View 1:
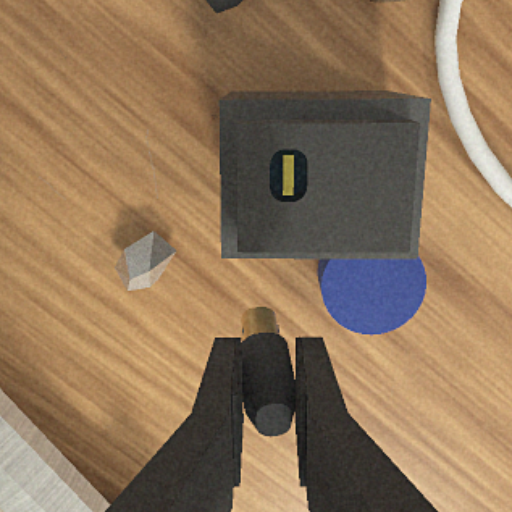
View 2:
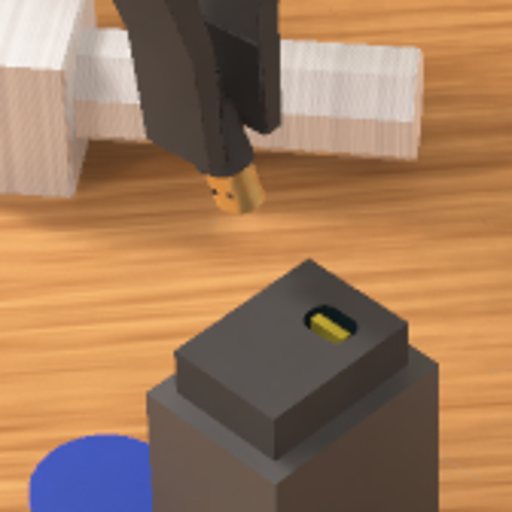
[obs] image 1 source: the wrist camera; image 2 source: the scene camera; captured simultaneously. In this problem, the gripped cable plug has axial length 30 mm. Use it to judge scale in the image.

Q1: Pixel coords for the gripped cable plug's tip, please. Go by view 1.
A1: (258, 326)
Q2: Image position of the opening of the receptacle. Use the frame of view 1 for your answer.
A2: (288, 176)
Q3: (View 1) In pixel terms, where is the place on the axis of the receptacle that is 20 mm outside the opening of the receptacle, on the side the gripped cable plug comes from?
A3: (291, 190)
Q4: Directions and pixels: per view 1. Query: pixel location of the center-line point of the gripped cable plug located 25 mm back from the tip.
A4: (271, 403)
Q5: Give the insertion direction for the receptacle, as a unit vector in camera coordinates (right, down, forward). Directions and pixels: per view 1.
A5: [0.04, -0.34, 0.94]
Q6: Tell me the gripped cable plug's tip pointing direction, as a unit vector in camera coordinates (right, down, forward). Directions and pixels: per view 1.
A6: [-0.07, -0.62, 0.78]
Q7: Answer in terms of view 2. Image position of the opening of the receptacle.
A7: (330, 323)
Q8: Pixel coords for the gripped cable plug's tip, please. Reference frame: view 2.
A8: (242, 201)
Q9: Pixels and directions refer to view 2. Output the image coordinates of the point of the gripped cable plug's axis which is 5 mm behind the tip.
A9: (234, 183)
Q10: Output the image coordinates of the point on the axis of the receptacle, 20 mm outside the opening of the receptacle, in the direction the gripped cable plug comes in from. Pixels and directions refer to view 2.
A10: (329, 252)
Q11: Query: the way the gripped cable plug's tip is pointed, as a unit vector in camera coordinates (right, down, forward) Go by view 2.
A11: [0.35, 0.84, 0.40]
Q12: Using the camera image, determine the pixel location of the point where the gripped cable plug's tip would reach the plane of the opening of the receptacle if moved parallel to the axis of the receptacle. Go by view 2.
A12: (243, 237)
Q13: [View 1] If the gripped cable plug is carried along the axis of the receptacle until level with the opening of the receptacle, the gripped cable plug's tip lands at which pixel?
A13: (258, 311)
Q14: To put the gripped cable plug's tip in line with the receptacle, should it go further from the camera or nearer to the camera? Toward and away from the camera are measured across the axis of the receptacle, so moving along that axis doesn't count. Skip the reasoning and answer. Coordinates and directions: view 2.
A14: nearer
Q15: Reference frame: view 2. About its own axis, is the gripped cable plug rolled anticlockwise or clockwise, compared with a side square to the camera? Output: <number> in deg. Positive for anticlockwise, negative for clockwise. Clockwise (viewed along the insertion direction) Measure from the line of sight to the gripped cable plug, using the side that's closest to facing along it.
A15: 33
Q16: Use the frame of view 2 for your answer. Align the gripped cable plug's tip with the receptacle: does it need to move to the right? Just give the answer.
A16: yes
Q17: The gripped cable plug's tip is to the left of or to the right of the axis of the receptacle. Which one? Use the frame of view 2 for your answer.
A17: left
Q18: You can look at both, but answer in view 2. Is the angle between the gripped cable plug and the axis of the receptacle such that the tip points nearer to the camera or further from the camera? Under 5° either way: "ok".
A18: nearer
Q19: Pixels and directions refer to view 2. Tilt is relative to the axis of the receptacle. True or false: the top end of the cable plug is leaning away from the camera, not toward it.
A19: True
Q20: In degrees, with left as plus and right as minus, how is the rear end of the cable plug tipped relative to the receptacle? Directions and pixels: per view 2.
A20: +18°
